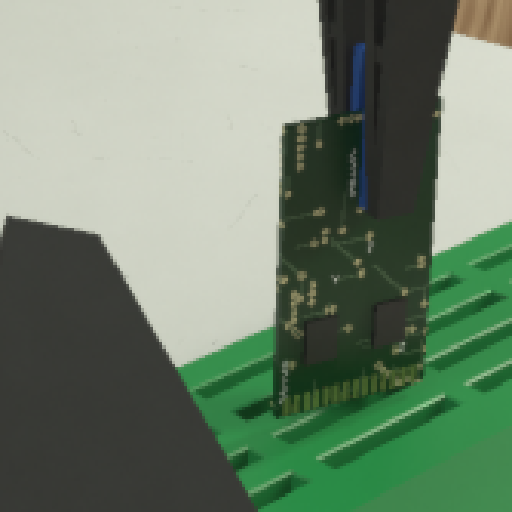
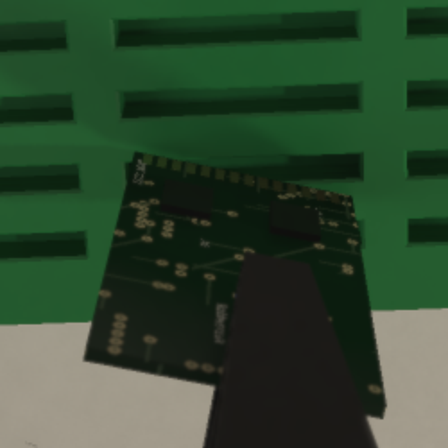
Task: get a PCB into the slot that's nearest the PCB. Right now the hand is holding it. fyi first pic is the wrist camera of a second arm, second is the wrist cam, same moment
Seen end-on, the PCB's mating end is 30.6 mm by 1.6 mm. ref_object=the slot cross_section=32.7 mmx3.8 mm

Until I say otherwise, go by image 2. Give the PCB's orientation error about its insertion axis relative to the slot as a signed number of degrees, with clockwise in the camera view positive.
15°

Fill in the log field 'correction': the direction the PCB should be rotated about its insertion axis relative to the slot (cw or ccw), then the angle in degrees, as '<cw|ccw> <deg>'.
ccw 15
